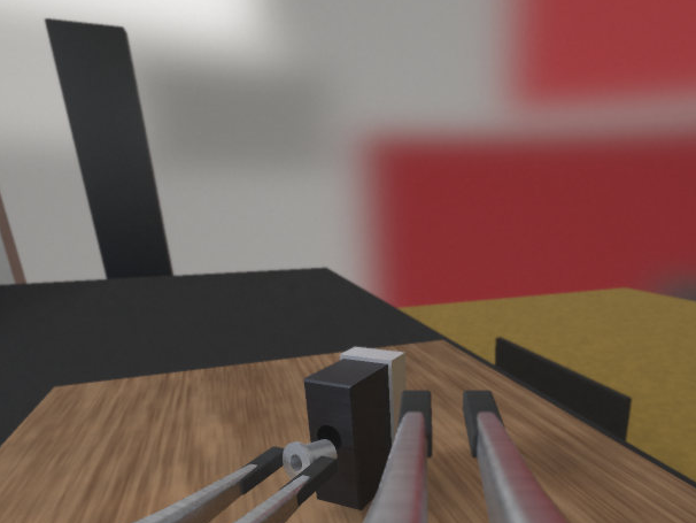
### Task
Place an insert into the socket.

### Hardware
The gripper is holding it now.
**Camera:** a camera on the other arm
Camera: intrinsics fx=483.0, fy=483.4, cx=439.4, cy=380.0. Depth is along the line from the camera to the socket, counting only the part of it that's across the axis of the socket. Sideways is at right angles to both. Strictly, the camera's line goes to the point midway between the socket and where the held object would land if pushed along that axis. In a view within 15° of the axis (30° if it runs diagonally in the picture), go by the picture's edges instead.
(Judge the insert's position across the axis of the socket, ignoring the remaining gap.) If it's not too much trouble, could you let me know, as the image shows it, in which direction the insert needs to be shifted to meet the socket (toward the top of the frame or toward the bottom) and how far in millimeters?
Toward the top of the frame, 5.4 mm
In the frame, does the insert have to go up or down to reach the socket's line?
It has to go up in the frame.
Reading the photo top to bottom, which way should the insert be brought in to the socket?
Toward the top
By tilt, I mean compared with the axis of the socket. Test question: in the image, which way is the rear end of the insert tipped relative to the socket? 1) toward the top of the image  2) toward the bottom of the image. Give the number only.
1
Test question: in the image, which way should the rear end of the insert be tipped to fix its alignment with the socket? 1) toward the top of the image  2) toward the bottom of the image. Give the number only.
2
